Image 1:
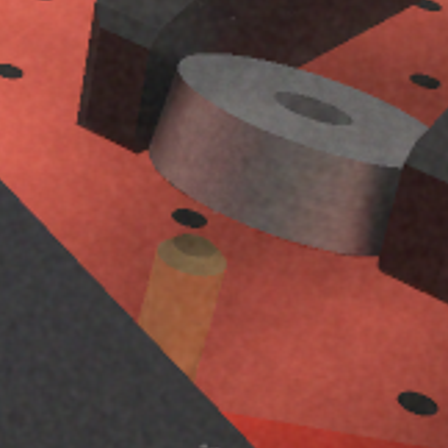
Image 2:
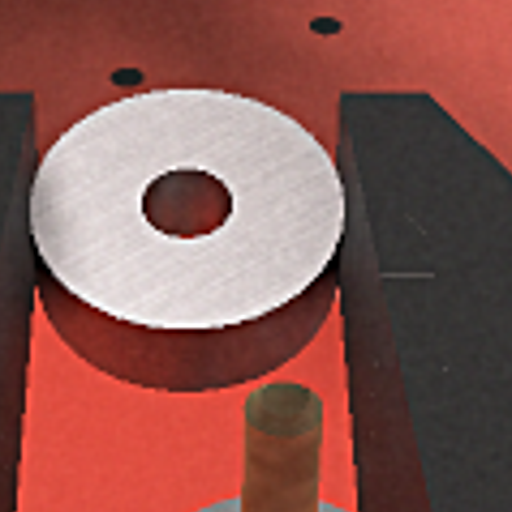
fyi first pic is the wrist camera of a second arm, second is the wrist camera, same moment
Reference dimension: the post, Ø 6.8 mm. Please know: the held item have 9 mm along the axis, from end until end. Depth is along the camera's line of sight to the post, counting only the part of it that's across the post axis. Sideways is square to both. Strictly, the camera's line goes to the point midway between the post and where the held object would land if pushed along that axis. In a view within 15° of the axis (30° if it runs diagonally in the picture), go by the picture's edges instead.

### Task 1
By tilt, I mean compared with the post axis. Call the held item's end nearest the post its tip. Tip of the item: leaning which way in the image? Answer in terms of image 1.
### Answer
Left

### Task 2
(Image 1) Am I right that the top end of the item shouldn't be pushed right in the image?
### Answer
Yes

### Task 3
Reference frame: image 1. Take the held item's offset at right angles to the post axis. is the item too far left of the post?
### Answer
no

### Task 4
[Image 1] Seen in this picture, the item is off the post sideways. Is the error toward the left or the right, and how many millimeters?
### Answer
Toward the right, 6.2 mm

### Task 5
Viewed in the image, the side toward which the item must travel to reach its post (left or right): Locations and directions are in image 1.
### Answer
Left

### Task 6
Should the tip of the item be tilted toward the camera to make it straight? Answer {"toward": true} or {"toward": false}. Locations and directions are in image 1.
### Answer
{"toward": false}

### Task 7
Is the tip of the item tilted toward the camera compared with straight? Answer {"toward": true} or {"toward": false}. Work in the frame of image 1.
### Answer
{"toward": true}

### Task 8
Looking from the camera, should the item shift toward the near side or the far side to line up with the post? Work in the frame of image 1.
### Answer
Far side
